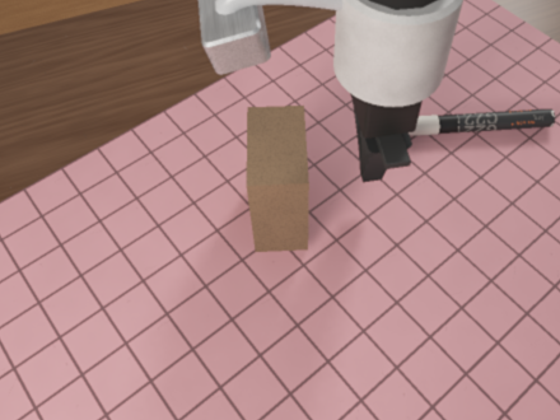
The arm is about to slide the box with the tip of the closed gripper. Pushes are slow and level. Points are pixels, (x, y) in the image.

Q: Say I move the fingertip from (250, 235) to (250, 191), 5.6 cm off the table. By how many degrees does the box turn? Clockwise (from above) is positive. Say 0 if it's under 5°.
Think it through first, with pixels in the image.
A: In the image, it goes mostly up.
The center of mass is at (278, 181). Projected to the push's height, it's at (278, 172).
The push's line passes left of the center of mass.
Pushing up, left of the center of mass, turns it clockwise.
Answer: 19
